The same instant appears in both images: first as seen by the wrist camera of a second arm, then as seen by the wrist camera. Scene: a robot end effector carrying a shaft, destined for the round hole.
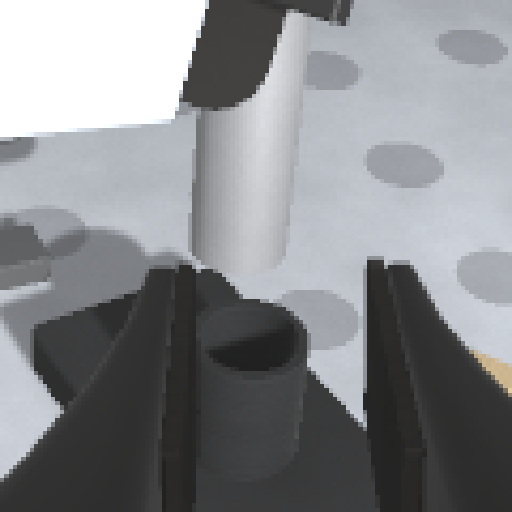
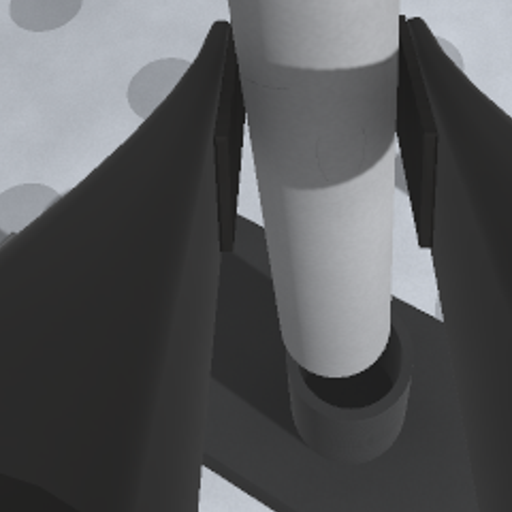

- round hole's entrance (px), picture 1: [249, 337]
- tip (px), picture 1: [237, 247]
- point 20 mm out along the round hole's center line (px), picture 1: [256, 268]
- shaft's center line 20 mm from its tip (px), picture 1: [244, 167]
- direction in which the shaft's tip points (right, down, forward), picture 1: [-0.08, 0.83, 0.55]
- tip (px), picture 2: [335, 322]
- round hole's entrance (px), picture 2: [349, 353]
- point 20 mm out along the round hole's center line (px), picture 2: [350, 317]
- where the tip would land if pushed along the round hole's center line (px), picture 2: [335, 372]
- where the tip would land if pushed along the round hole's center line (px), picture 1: [229, 342]

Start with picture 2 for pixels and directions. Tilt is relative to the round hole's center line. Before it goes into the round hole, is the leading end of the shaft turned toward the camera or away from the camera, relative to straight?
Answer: toward

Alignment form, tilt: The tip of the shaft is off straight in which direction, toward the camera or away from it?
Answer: The tip is off straight by 3.0° toward the camera.

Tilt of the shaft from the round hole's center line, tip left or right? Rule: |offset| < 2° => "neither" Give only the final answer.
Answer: neither

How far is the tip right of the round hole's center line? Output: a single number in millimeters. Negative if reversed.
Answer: -2.9

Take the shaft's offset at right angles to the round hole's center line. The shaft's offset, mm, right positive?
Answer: -2.9 mm

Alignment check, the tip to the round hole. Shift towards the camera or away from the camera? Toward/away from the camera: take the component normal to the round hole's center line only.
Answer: away

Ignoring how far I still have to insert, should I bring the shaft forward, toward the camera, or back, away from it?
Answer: I should bring it back.
